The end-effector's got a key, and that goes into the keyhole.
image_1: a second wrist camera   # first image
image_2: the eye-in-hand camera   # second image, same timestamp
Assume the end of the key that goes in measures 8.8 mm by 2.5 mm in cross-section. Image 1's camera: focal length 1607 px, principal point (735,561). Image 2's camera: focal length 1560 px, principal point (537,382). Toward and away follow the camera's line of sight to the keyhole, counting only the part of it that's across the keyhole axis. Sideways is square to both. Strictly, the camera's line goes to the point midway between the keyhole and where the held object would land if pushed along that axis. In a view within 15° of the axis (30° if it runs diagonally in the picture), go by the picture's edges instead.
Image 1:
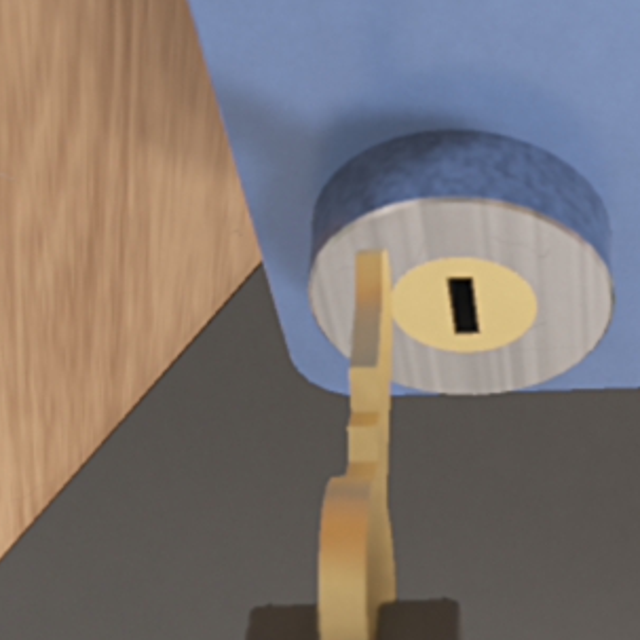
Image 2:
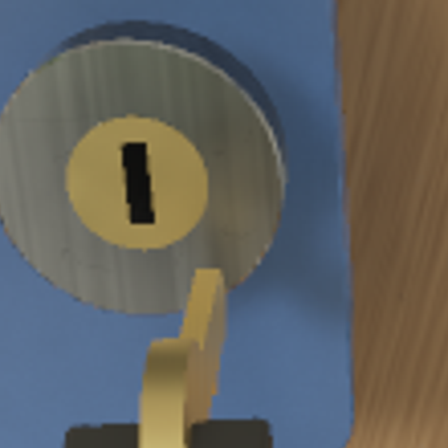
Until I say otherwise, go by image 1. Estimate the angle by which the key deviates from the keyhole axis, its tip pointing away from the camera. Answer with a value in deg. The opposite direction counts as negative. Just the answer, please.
0
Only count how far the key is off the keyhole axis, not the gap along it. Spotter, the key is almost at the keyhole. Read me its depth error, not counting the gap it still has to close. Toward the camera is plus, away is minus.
+10.8 mm
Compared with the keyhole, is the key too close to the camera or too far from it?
Too close
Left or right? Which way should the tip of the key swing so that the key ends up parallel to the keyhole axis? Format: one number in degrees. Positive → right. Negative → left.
0
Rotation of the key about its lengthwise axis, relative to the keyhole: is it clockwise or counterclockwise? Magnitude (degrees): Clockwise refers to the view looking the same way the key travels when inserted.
1° clockwise
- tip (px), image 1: (374,258)
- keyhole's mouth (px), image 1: (463,306)
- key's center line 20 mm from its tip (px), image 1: (367,431)
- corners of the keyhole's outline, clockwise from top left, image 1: (445,276), (473,276), (480,333), (454,334)
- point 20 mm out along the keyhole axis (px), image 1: (462,468)
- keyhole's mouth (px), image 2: (138,184)
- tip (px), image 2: (214,296)
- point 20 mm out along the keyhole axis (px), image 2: (111,249)
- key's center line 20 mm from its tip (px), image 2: (197,373)
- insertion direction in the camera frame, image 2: [-0.11, -0.42, 0.90]
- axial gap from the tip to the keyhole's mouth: 3.7 mm
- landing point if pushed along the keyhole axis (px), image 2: (216,283)
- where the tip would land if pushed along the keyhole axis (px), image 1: (375,228)
